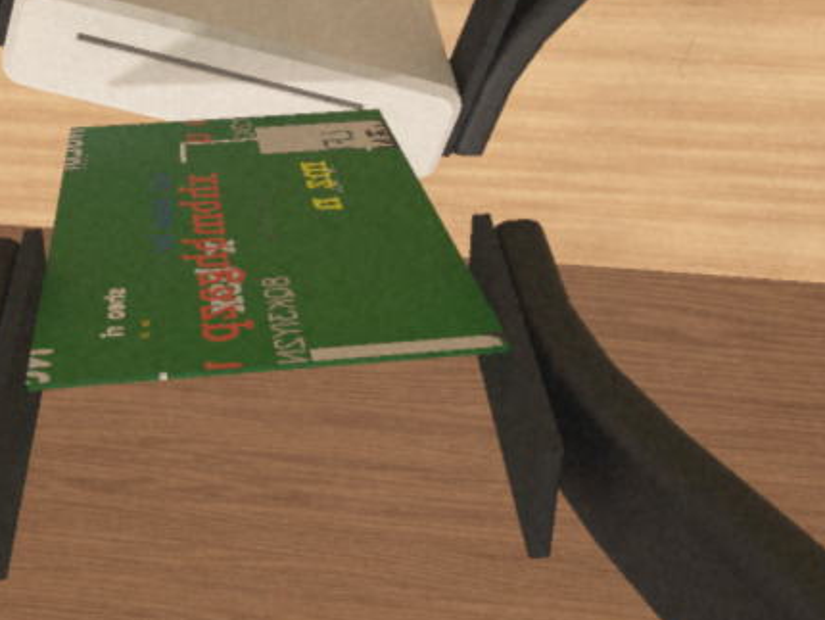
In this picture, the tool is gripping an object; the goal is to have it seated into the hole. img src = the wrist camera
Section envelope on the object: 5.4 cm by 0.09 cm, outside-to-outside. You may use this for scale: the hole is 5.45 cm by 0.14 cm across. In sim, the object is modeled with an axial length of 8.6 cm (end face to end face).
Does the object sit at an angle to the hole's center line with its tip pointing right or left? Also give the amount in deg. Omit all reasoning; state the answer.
Left, 3.7°
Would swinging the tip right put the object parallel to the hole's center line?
Yes
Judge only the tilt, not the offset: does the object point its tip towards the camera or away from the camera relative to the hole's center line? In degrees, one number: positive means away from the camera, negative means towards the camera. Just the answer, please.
12.6
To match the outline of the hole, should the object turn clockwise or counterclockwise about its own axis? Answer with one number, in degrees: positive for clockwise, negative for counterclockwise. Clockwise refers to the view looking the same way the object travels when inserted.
18.0
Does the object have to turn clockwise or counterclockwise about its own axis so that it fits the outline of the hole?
Clockwise
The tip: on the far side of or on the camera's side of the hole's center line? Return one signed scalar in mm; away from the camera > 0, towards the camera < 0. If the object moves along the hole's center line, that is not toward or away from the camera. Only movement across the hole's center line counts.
2.3
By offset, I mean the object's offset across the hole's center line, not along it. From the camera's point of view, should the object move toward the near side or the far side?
Toward the near side.
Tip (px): (226, 120)
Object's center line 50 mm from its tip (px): (248, 236)
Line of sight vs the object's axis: 19.0°
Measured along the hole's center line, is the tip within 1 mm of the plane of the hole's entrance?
No
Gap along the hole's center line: 12.7 mm
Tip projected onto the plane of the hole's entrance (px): (227, 84)
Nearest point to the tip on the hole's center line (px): (222, 108)
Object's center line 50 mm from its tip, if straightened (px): (223, 304)
